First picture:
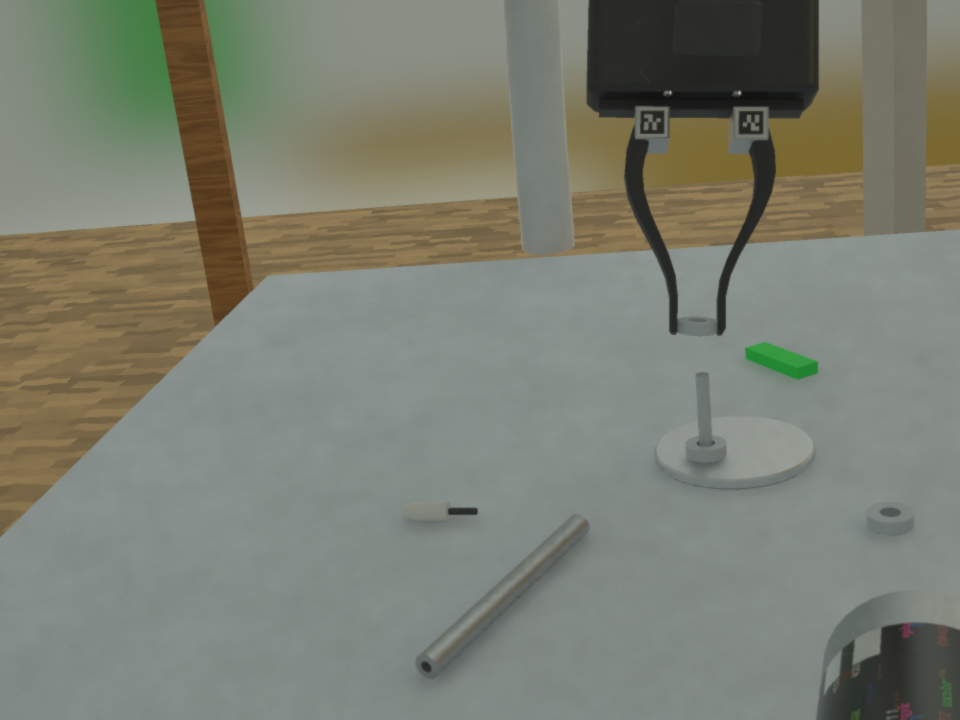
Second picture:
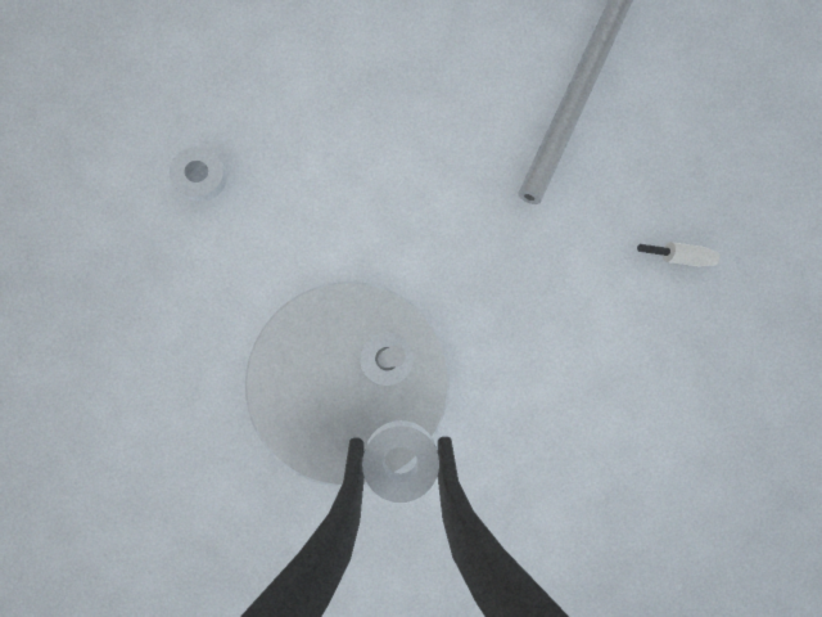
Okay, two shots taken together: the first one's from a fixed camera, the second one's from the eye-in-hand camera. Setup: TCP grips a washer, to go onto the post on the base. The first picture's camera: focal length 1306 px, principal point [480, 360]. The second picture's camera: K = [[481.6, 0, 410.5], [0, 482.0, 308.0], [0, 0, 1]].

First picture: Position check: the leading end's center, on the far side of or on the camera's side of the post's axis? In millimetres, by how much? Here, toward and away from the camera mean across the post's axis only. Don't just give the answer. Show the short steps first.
Leading end at [696, 332], post at [702, 374]
Gap along the axis ≈ 12.0 mm
Pushed straight on, it lands at [698, 355]
Its miss has a component of 19.5 px away from the camera
Scale that way ≈ 0.71 px/mm
Offset = 19.5 / 0.71 = 27.5 mm
Answer: 27.5 mm to the far side

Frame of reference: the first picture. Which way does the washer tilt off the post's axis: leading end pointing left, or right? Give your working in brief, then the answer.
Leading end at [696, 332]
10 mm back along its center line: [697, 312]
If it were straight, that would be at [695, 313]
The difference has a component of 1.8 px right
At about 2.05 px/mm, that's 1.8 / 2.05 = 0.9 mm
Its tail end leans asin(0.9 / 10) = 5° that way, so its leading end points left
Answer: left

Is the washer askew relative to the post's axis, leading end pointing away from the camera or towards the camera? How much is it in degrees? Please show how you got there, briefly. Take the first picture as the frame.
If it were straight, the washer would be seen about 71° from end-on
It's seen about 79° from end-on
Its tail end leans 79 - 71 = 8° away from the camera, so its leading end points towards the camera
Answer: 8° towards
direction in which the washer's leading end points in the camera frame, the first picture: [0.00, 0.98, 0.21]
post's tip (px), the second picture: [395, 356]
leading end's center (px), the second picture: [400, 456]
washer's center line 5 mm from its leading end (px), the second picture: [400, 462]
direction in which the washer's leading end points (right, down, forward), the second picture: [-0.02, -0.01, 1.00]
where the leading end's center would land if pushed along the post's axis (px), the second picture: [396, 449]

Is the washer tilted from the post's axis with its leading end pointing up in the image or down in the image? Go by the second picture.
up

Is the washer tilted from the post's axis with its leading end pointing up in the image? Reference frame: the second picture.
yes

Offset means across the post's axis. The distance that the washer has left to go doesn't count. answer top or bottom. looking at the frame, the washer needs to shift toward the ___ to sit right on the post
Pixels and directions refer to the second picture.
top

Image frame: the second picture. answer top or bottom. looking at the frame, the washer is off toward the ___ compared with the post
bottom
